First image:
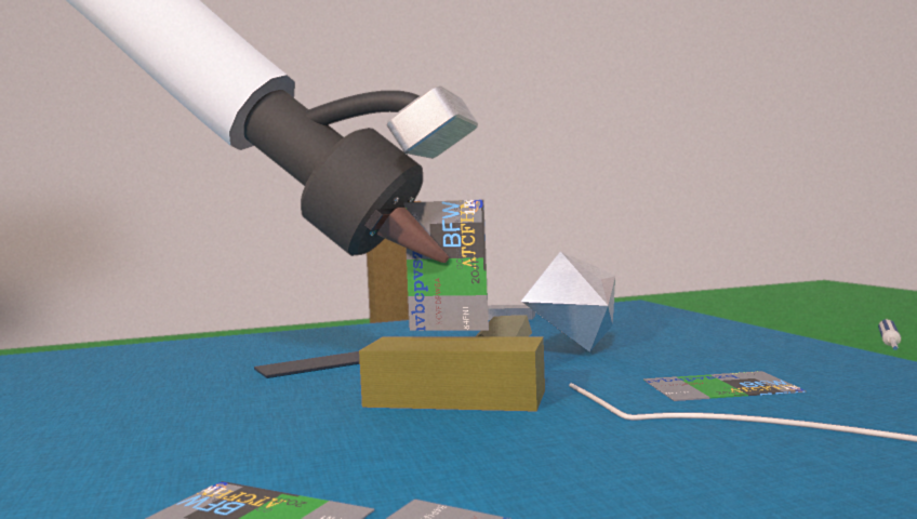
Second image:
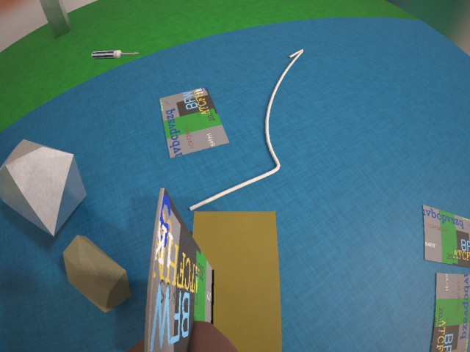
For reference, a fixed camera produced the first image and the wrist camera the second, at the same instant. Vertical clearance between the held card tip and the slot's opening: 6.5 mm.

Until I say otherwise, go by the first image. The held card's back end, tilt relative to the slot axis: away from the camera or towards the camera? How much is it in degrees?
1° away
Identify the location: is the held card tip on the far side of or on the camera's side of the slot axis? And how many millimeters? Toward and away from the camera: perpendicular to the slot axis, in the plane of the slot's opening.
0.0 mm
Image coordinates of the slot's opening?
(449, 339)
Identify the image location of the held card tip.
(448, 330)
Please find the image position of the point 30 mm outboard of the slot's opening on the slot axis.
(447, 295)
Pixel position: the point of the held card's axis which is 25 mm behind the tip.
(447, 293)
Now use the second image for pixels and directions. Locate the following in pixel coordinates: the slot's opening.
(211, 320)
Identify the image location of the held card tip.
(210, 320)
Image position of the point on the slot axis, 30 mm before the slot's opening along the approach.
(204, 323)
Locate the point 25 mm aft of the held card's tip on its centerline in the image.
(202, 323)
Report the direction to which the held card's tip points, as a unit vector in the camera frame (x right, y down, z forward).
[0.01, 0.52, 0.85]
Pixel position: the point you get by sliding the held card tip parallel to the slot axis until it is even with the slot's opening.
(211, 320)
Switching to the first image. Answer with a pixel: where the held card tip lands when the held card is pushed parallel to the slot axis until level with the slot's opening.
(449, 339)
